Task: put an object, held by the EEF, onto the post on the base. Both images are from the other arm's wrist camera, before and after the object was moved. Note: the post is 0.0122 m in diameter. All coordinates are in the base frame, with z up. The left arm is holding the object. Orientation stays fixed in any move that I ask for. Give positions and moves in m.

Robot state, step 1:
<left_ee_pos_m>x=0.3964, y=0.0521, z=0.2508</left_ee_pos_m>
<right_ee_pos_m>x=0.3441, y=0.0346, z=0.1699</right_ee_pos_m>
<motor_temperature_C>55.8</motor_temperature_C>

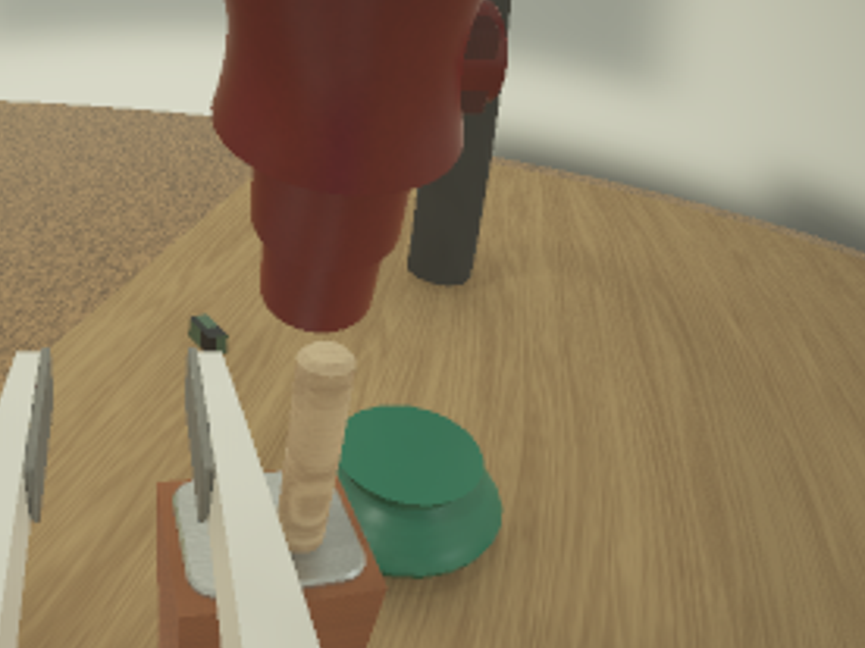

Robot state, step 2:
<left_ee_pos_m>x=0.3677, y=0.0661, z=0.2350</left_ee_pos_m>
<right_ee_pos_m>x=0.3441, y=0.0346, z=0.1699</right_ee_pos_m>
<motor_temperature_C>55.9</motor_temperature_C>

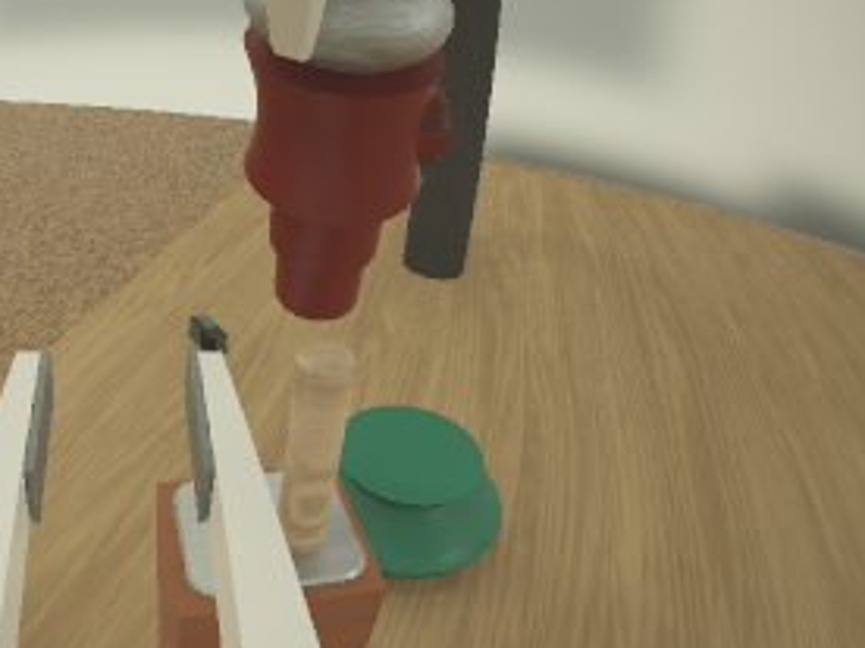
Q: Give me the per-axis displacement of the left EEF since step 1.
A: x=-0.0287, y=0.0140, z=-0.0158

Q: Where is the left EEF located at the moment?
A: x=0.3677, y=0.0661, z=0.2350

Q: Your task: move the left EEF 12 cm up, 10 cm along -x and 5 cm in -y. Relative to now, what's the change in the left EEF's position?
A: x=-0.1000, y=-0.0500, z=0.1200

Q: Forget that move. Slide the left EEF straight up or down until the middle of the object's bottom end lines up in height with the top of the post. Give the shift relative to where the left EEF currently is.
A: x=0.0000, y=0.0000, z=-0.0128
